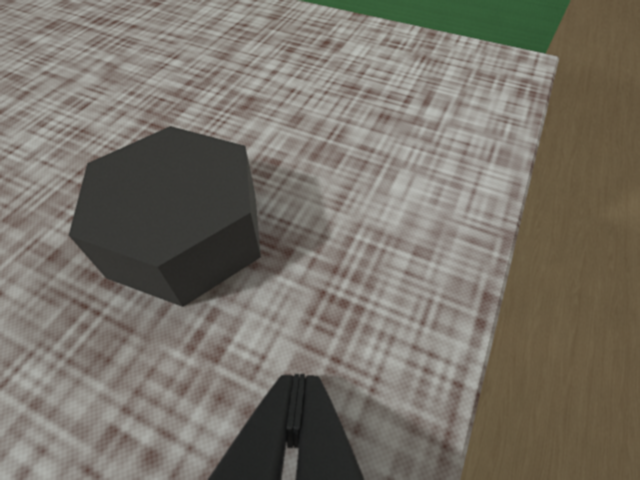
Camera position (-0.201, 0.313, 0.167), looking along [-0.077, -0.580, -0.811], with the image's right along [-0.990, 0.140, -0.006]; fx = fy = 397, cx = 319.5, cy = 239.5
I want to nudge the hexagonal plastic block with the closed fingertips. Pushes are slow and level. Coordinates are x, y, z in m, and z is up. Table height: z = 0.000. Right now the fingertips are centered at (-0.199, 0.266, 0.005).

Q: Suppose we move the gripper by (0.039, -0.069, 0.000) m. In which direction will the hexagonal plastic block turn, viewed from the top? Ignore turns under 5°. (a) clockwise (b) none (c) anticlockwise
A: b
